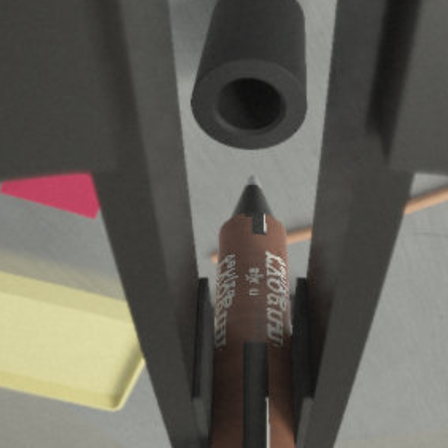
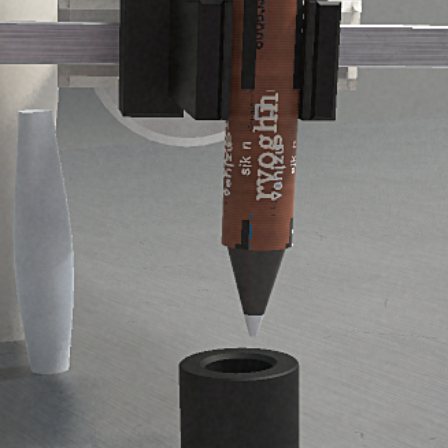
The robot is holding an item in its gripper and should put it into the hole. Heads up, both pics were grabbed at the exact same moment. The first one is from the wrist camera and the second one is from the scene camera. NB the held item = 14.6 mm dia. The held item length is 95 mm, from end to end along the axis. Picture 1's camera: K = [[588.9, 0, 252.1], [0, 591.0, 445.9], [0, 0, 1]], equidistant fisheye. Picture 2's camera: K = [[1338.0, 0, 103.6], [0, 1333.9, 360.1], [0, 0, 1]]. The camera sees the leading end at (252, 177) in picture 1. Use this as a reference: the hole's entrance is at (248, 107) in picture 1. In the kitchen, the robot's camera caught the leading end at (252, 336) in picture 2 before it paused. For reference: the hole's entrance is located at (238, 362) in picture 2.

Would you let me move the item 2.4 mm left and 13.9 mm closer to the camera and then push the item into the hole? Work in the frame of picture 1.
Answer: Not yet. Swing the item's back end 3.0° left, pivoting on its leading end. Then make that move, and push it straight in.
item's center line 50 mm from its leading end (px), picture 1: (252, 355)
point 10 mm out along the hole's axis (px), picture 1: (245, 131)
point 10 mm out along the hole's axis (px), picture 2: (237, 319)
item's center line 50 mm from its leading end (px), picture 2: (262, 95)
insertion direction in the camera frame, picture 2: [0.04, 0.96, 0.26]
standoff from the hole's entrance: 9.6 mm
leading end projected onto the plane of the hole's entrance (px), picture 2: (253, 379)
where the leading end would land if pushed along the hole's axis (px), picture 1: (254, 153)
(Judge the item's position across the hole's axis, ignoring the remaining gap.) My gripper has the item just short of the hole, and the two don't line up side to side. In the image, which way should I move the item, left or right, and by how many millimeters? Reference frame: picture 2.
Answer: Left, 3.2 mm
